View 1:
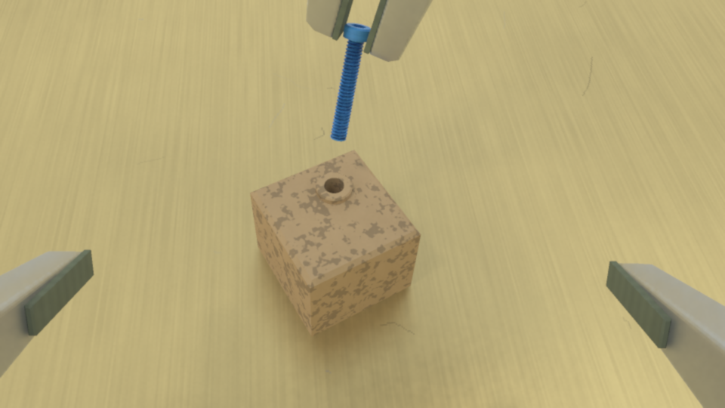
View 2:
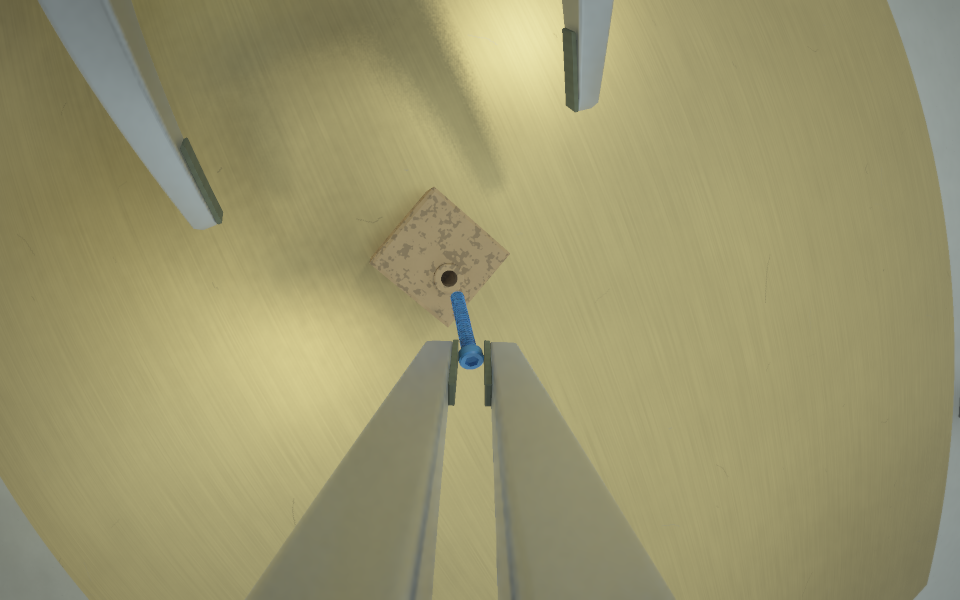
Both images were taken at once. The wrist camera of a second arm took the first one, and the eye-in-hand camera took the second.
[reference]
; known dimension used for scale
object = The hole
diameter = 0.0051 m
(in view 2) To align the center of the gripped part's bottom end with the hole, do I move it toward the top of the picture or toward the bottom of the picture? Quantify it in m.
up, 0.0035 m
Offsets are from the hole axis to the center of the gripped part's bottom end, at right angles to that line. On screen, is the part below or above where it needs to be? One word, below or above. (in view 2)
below
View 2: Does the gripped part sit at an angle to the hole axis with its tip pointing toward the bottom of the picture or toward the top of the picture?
up
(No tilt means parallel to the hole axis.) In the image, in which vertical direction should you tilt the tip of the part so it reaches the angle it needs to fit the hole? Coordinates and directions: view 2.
Down
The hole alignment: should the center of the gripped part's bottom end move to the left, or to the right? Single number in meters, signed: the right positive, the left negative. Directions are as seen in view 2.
-0.0004
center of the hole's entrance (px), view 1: x=334, y=185
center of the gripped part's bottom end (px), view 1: x=338, y=138
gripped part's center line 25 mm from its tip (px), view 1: x=356, y=35
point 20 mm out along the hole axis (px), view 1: x=334, y=130
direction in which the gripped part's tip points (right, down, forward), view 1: [-0.19, 0.88, 0.43]
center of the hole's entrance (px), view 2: x=449, y=278
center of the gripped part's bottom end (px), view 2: x=457, y=296
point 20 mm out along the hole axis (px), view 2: x=459, y=287
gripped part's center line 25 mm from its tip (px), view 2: x=470, y=355
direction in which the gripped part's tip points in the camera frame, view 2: [-0.17, -0.59, 0.79]
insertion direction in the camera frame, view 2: [-0.19, -0.16, 0.97]
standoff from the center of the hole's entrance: 0.0136 m
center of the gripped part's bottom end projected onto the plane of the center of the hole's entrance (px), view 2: x=450, y=289
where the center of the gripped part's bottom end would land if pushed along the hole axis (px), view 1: x=337, y=175
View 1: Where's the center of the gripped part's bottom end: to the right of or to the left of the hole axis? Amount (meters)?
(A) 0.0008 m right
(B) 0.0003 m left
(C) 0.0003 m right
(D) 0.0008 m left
A
